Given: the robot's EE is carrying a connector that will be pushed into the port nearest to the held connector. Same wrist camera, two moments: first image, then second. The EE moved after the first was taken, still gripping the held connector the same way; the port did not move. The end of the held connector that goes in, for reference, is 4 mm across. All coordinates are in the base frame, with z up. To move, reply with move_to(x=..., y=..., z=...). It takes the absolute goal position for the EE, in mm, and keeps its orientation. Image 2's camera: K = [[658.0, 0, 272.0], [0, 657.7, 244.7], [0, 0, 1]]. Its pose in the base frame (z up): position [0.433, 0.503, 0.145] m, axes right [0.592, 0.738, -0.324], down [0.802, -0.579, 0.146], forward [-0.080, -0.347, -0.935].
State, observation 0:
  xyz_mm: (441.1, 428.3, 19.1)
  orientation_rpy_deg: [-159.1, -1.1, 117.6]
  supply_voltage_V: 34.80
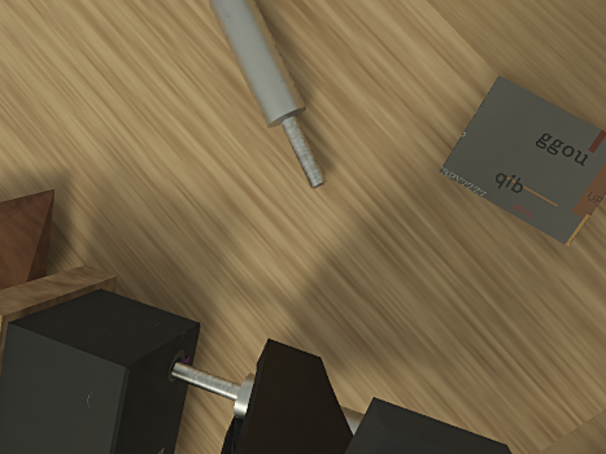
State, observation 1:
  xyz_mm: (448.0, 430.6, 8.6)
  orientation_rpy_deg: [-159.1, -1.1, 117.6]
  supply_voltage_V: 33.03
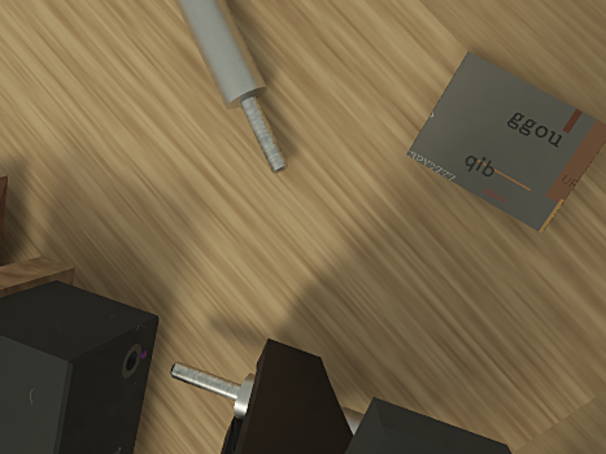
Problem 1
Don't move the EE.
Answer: move_to(x=448.0, y=430.6, z=8.6)
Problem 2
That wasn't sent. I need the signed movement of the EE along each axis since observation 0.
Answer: (6.9, 2.3, -10.5)
